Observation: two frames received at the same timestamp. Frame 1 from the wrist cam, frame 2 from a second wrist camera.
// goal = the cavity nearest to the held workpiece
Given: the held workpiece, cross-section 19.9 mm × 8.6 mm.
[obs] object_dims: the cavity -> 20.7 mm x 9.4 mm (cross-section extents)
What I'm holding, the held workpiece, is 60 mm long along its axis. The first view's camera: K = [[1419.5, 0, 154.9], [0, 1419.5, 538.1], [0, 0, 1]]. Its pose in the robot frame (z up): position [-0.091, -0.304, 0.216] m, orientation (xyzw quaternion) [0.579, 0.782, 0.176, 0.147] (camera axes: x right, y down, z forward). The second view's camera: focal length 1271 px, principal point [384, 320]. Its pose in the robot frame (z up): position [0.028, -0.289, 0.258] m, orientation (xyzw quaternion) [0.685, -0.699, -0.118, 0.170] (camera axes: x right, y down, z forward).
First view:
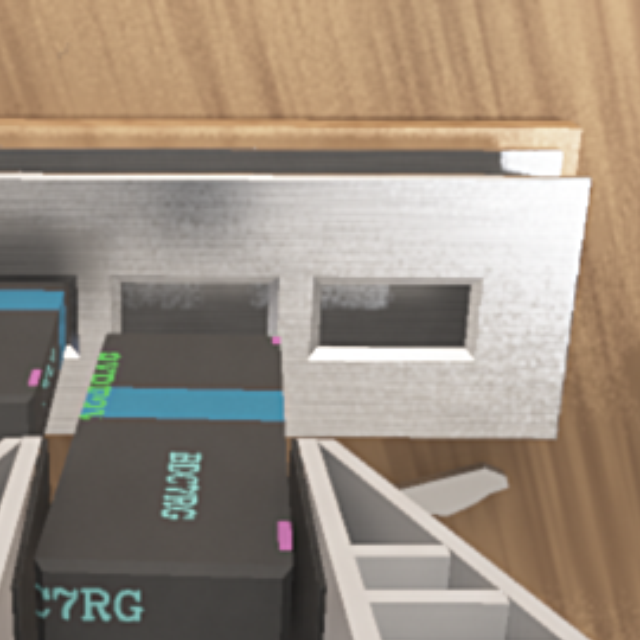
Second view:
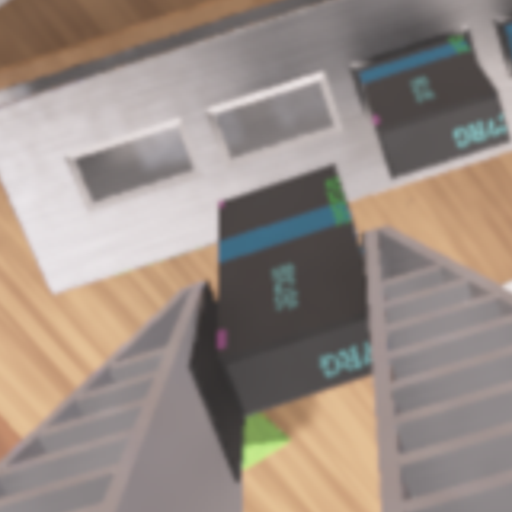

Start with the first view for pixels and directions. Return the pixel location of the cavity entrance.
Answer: [194, 317]
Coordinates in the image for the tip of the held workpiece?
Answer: [193, 368]
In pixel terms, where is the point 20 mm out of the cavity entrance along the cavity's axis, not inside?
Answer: [194, 366]
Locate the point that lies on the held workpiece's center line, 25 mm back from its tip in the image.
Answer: [183, 447]
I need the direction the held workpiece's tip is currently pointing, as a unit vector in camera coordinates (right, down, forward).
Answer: [0.06, -0.43, 0.90]
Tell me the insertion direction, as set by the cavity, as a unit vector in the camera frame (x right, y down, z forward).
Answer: [0.03, -0.45, 0.89]
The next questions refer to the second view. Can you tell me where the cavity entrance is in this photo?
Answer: [274, 121]
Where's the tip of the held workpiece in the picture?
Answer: [284, 204]
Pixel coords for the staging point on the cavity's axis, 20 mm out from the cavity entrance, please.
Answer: [274, 150]
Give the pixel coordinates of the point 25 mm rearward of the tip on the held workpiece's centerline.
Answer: [293, 260]
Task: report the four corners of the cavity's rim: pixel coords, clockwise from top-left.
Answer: [213, 114], [319, 80], [334, 127], [230, 160]
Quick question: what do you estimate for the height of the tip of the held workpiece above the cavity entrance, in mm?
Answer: 35
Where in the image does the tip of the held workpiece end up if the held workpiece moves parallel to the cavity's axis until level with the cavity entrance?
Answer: [284, 145]
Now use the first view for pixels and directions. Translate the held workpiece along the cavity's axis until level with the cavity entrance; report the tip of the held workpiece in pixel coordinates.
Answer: [193, 282]
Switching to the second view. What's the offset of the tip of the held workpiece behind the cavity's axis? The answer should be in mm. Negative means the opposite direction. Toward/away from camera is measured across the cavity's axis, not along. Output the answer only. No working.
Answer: 5
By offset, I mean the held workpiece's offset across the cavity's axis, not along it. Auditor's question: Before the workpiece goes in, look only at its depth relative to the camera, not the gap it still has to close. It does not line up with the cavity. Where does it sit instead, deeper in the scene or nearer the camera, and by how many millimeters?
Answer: Deeper in the scene, 5 mm
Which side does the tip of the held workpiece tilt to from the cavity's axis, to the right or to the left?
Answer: left
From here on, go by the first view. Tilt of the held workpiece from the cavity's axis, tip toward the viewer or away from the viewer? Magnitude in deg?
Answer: 1 degree away
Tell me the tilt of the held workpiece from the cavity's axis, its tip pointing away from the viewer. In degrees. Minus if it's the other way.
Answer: 1
